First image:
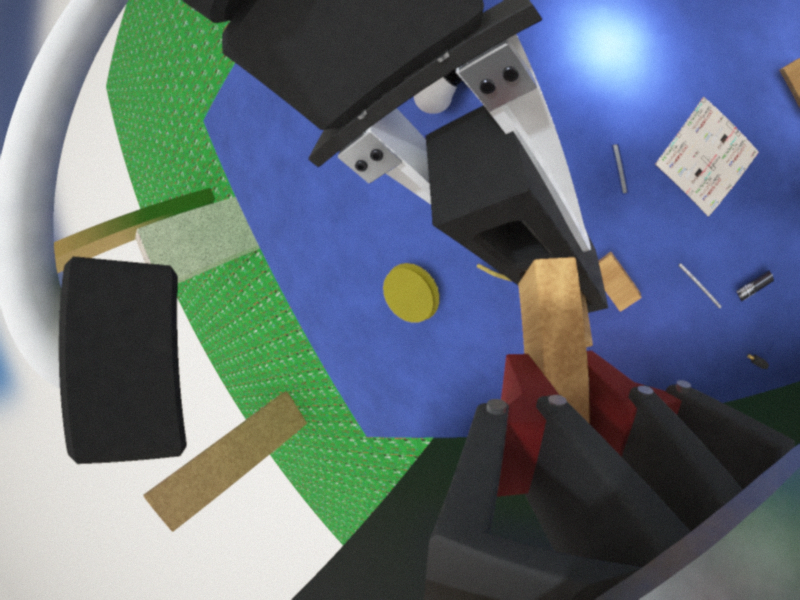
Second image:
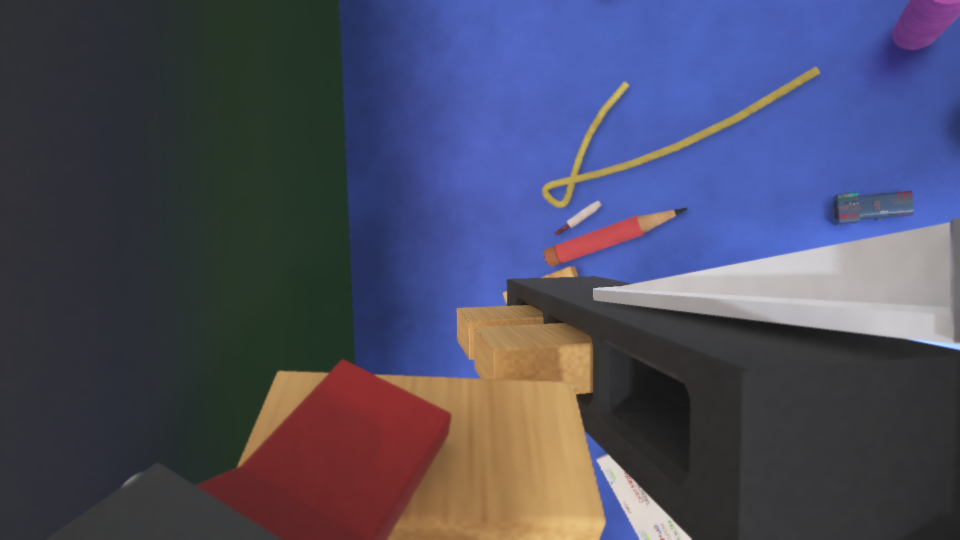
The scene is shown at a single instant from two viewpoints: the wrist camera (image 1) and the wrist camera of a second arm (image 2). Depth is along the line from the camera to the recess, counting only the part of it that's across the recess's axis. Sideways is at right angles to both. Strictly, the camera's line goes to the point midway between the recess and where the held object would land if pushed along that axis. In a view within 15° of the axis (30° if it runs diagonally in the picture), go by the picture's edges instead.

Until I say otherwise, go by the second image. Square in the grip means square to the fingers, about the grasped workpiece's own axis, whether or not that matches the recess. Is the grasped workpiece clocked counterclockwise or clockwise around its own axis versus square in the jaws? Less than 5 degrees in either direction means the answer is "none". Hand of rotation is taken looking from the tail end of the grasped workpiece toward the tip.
Counterclockwise

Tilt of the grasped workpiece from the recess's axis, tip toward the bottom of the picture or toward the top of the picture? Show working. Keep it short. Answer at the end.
Tip at (580, 462)
20 mm back along its center line: (482, 459)
If it were straight, that would be at (484, 472)
The difference has a component of 12.0 px toward the top of the picture
At about 5.4 px/mm, that's 12.0 / 5.4 = 2.2 mm
Its tail end leans asin(2.2 / 20) = 6° that way, so its tip points toward the bottom of the picture
Answer: Down

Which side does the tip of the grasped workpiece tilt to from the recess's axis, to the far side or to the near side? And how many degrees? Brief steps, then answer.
If it were straight, the grasped workpiece would be seen about 71° from end-on
It's seen about 75° from end-on
Its tail end leans 75 - 71 = 4° to the far side, so its tip points to the near side
Answer: 4 degrees to the near side

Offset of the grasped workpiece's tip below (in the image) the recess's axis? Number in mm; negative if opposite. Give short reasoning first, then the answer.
Tip at (580, 462), recess at (636, 402)
Gap along the axis ≈ 14.2 mm
Pushed straight in, it lands at (645, 456)
Its miss has a component of 54.5 px toward the bottom of the picture
Scale that way ≈ 5.02 px/mm
Offset = 54.5 / 5.02 = 10.9 mm
Answer: 10.9

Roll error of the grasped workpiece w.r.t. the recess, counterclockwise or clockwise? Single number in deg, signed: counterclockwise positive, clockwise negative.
-30
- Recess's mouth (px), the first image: (516, 248)
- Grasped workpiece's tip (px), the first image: (544, 272)
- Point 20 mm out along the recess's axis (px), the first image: (524, 297)
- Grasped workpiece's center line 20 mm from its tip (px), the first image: (550, 330)
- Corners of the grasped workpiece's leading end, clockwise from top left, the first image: (534, 259), (576, 257), (551, 282), (517, 284)
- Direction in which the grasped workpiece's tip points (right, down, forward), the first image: [-0.03, -0.98, 0.20]
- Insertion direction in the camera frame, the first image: [-0.02, -0.94, 0.33]
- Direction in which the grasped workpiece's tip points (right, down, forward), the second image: [1.00, 0.05, 0.07]
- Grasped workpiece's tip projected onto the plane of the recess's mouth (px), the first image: (537, 236)
